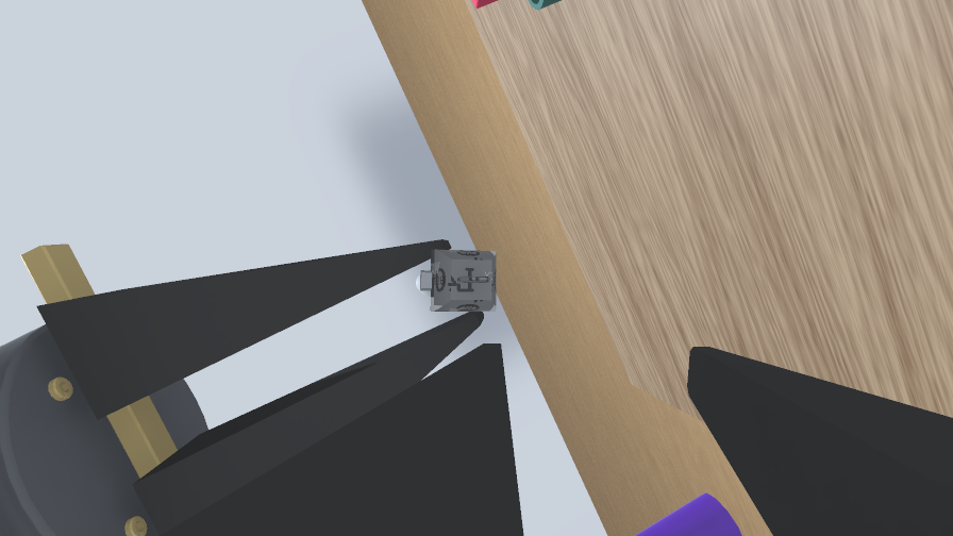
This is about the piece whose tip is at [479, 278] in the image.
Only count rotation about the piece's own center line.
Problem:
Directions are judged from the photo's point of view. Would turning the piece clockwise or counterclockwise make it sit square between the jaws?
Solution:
Counterclockwise

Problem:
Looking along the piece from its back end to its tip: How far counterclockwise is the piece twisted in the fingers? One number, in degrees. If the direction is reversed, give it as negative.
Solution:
+27

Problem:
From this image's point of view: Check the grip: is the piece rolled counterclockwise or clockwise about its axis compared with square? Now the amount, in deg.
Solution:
27 deg clockwise

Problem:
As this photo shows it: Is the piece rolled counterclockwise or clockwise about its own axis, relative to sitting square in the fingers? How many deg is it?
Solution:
27 deg clockwise
